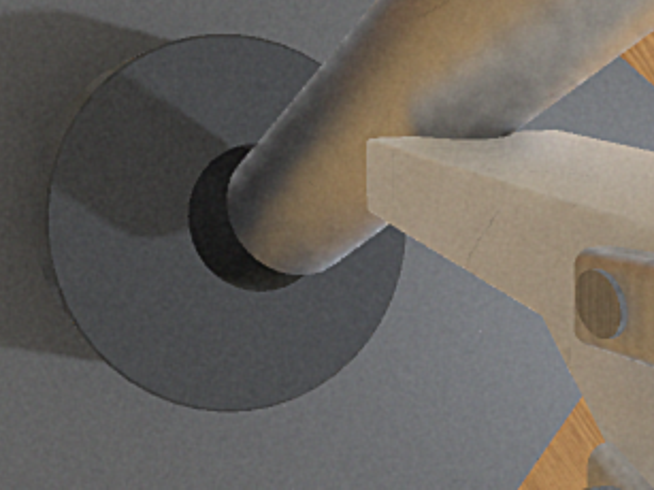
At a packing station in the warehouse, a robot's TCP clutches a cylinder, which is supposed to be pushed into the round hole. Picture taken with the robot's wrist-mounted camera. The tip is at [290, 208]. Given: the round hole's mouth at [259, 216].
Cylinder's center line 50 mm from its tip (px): [440, 67]
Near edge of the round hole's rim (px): [189, 202]
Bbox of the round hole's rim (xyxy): [188, 143, 329, 291]
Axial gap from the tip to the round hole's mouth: 15.2 mm
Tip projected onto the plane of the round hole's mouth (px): [261, 203]
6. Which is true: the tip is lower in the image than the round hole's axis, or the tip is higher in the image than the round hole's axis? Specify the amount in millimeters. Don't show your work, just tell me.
Higher, 2.2 mm
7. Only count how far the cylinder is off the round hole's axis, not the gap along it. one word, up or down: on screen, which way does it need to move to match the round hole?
down
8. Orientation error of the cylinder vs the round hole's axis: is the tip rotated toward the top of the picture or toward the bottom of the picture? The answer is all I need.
Down
